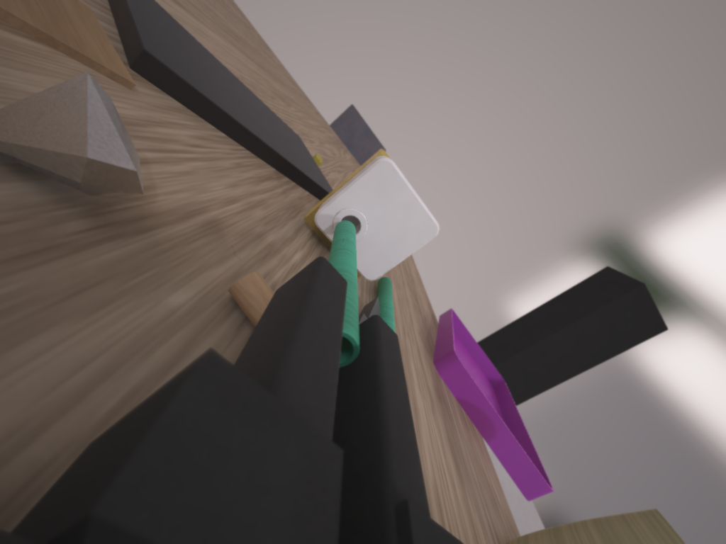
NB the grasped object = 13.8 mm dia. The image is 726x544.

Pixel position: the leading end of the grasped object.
(345,230)

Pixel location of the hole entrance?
(350,226)

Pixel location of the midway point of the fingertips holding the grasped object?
(339,313)

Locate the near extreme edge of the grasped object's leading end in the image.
(346,220)

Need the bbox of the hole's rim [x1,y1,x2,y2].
[339, 215, 360, 236]

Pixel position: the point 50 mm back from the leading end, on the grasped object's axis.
(342,259)

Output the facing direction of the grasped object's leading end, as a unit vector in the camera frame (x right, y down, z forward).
[-0.03, -0.41, 0.91]

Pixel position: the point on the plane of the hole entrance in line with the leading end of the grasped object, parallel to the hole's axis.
(345,227)

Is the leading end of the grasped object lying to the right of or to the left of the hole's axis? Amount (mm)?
left, 3 mm

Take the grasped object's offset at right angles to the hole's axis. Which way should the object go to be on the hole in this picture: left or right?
right

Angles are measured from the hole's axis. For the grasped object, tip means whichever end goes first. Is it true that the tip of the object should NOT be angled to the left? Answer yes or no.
yes

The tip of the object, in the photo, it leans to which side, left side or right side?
left

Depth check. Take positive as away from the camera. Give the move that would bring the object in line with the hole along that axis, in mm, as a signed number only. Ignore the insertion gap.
-1
